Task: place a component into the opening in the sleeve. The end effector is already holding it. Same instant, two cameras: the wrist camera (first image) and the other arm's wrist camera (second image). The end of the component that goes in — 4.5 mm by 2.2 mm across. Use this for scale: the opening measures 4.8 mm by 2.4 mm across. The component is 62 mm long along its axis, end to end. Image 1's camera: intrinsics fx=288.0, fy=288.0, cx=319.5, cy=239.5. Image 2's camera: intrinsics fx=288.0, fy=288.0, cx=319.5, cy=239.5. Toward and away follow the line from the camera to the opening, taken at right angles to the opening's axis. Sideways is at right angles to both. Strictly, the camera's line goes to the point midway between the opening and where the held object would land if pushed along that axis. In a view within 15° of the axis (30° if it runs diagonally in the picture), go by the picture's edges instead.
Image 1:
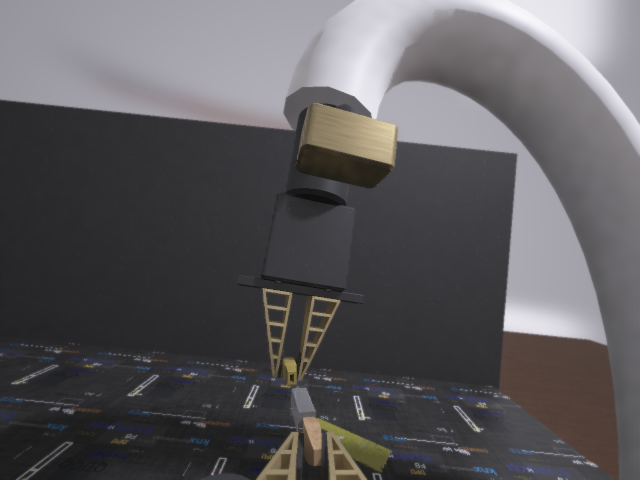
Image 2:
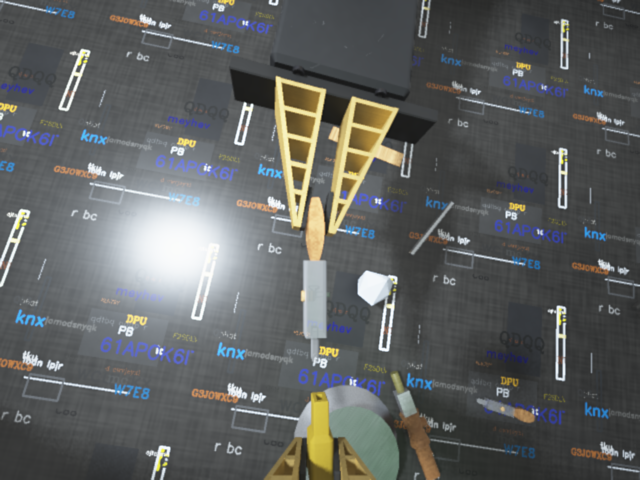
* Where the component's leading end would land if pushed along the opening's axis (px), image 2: (315, 393)

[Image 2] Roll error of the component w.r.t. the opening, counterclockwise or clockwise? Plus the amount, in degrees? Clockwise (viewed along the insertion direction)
Can't tell exactly from this view: probably between 25 deg clockwise and 3 deg counterclockwise. A closer look or another angle would help.
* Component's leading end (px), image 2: (314, 362)
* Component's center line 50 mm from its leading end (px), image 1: (311, 439)
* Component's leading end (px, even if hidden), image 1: (296, 390)
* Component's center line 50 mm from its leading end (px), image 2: (314, 229)
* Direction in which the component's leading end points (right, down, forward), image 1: [-0.20, 0.14, 0.97]
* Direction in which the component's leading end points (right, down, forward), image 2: [0.00, 1.00, -0.06]
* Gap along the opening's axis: 0.0113 m

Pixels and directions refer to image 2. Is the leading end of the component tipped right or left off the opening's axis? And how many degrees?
0 deg
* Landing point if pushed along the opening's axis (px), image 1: (294, 383)

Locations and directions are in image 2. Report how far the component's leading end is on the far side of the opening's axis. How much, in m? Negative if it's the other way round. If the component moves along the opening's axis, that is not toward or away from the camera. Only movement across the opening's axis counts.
+0.0028
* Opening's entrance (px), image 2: (319, 396)
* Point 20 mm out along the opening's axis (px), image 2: (319, 340)
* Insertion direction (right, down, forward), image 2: [0.01, 1.00, -0.05]
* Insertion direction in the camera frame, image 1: [-0.20, 0.15, 0.97]
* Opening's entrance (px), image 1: (292, 378)
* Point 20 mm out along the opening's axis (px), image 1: (296, 390)
